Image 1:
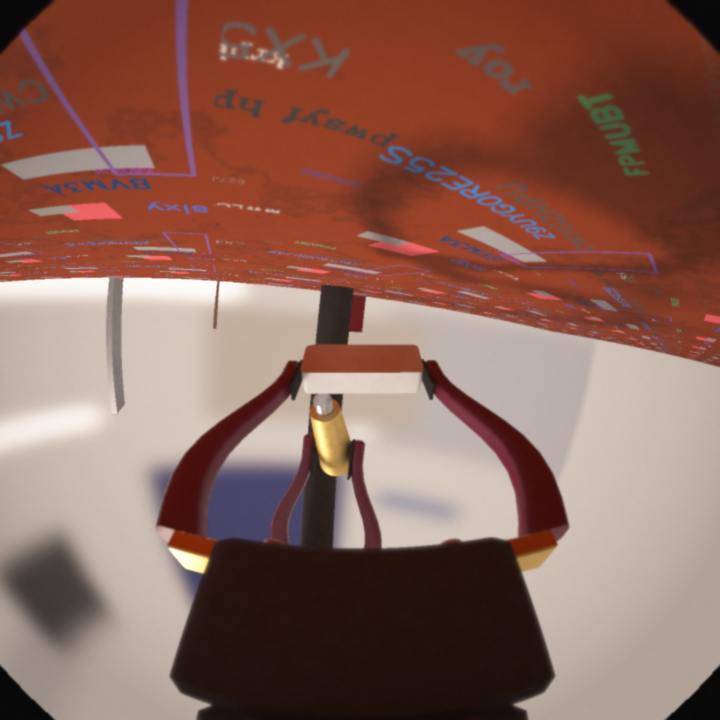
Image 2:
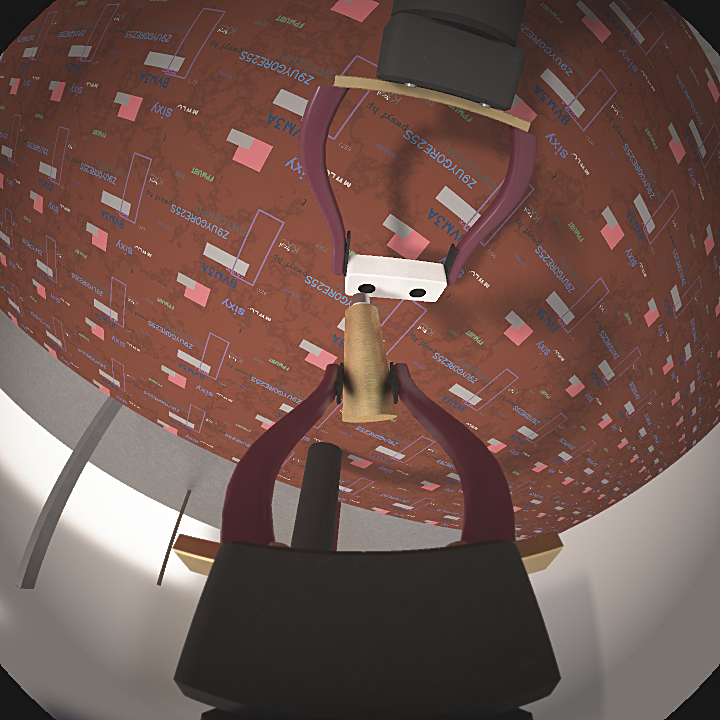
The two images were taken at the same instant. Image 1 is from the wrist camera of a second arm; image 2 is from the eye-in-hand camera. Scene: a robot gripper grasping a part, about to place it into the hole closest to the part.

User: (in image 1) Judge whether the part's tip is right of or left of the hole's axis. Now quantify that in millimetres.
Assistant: Left, 6.2 mm
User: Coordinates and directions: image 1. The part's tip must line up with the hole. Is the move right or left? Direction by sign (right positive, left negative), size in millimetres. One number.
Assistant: 6.2
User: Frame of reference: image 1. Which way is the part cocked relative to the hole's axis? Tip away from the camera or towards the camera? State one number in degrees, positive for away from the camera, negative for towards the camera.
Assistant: 0
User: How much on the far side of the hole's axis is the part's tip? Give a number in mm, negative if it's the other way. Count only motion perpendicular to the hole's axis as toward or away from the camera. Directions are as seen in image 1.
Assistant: -6.0
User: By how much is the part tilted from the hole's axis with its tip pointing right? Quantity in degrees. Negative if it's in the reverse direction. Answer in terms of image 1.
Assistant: -4
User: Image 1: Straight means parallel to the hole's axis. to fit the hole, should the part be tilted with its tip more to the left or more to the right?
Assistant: right
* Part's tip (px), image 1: [322, 399]
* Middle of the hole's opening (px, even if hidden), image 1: [330, 377]
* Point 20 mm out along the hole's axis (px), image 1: [332, 400]
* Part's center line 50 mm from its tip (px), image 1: [334, 445]
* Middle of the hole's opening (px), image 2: [366, 288]
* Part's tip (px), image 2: [360, 297]
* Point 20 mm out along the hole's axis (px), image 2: [367, 316]
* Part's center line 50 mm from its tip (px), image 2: [366, 378]
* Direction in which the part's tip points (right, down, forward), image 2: [-0.07, -0.94, 0.32]
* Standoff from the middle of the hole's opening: 11.2 mm
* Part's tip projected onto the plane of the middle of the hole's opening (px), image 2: [360, 281]
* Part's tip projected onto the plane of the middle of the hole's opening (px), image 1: [320, 385]
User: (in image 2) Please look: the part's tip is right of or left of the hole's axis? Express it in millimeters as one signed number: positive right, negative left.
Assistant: -4.1
